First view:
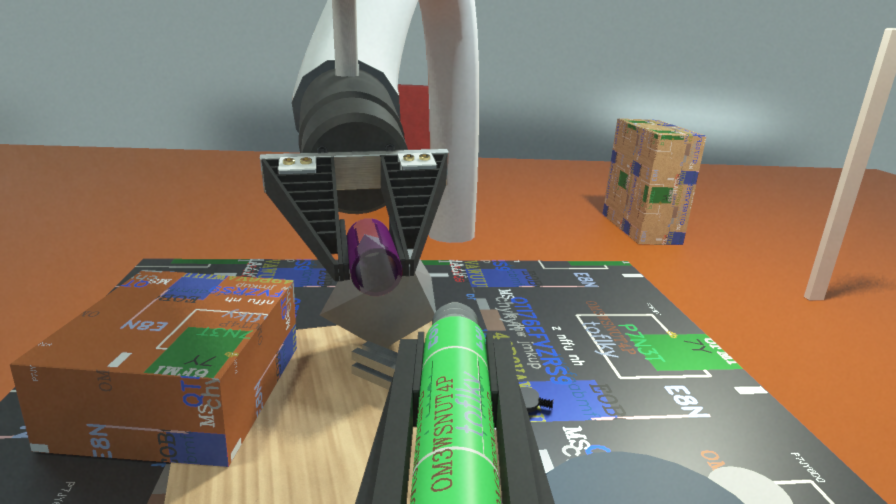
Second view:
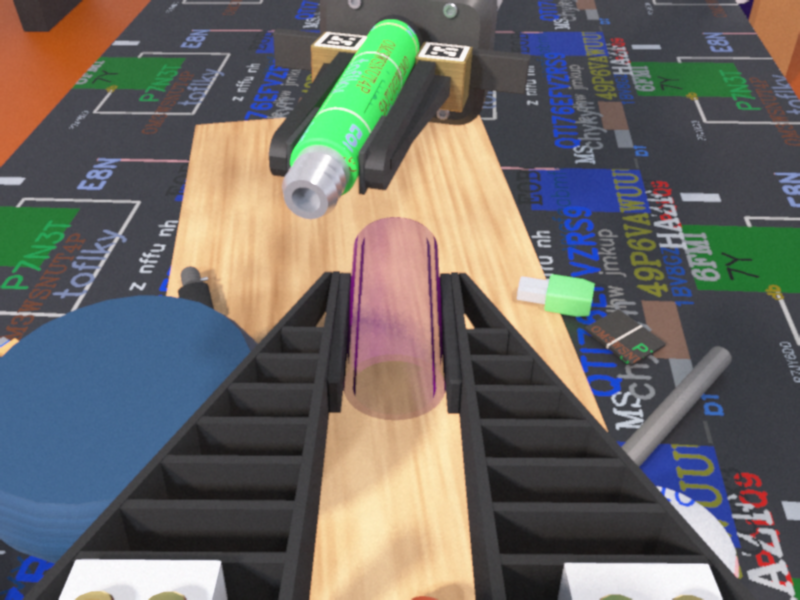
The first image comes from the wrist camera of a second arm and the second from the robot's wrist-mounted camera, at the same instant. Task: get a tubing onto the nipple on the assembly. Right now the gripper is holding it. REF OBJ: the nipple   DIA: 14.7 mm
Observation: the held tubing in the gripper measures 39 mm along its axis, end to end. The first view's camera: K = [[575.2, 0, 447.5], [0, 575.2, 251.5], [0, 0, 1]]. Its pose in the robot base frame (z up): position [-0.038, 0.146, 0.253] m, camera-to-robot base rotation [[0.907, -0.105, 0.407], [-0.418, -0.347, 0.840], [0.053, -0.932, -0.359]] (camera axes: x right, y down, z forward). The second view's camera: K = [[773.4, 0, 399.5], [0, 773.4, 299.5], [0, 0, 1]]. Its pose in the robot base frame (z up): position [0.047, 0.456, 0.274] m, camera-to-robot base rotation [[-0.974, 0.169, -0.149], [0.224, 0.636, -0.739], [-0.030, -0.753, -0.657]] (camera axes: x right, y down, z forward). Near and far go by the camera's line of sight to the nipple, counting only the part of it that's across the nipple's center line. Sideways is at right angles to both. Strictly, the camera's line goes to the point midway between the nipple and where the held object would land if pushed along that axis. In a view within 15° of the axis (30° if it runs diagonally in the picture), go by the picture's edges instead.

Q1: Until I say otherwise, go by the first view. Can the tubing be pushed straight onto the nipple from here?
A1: Not yet. Swing the tubing's rear end 12° to the right and 5° toward the viewer, pivoting on its leading end. Shift the tubing 28 mm to the right and 2 mm away from the viewer. Then guide it straight on.
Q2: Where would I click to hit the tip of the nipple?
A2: (455, 318)
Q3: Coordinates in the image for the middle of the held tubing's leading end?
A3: (376, 272)
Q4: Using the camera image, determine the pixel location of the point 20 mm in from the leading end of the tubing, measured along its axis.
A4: (372, 254)
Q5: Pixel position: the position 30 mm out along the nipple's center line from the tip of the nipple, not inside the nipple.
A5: (454, 279)
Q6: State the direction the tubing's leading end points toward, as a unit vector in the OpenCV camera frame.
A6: [0.20, 0.32, -0.92]
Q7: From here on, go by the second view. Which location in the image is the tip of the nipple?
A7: (305, 200)
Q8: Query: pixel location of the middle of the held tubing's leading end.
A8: (395, 250)
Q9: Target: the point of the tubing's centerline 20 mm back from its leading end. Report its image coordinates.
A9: (395, 315)
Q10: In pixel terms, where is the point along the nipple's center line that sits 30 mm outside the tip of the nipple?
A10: (264, 273)
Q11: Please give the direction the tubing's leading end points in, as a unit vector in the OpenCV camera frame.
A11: [0.00, -0.69, 0.72]
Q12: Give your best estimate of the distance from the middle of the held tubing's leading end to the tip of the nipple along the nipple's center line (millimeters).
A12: 22 mm
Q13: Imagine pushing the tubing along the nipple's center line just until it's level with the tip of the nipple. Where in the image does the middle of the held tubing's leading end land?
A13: (416, 195)
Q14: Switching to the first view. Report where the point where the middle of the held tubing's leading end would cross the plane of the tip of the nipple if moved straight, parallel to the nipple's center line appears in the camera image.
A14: (368, 301)
